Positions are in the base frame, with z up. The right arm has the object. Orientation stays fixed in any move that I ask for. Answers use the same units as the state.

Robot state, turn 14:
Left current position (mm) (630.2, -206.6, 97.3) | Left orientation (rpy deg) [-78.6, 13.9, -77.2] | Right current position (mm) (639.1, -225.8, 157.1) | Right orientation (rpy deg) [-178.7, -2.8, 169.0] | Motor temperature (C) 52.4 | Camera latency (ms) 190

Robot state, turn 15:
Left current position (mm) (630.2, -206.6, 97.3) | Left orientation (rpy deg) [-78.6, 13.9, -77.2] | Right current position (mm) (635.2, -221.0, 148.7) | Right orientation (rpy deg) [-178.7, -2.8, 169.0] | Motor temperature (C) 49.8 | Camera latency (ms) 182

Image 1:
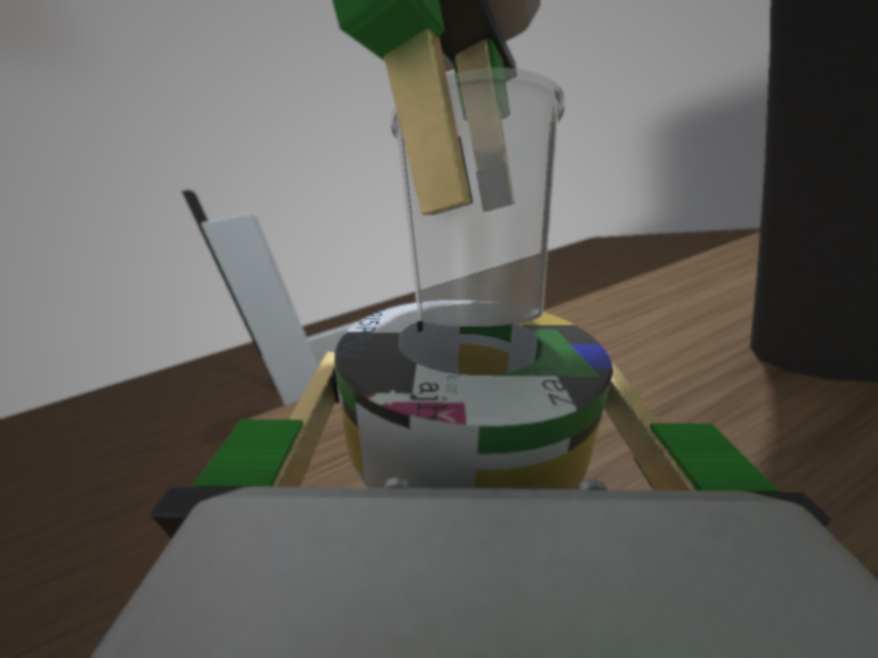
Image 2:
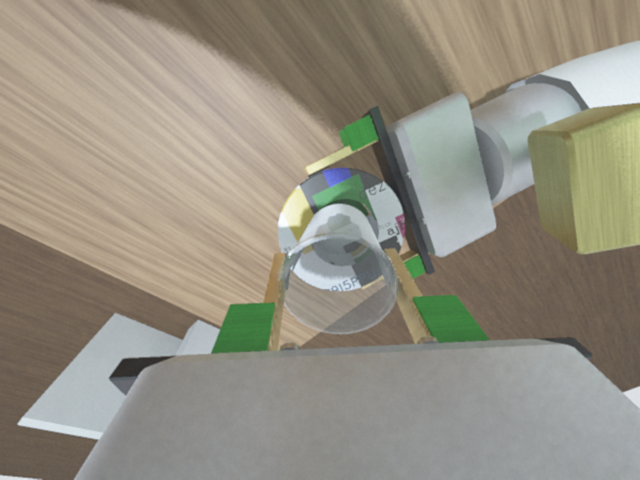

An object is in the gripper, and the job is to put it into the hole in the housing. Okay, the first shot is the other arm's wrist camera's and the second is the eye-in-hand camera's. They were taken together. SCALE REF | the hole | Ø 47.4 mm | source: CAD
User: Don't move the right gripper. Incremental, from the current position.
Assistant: (0.0, 0.0, 0.0)

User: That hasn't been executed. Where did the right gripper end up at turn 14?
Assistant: (639.1, -225.8, 157.1)
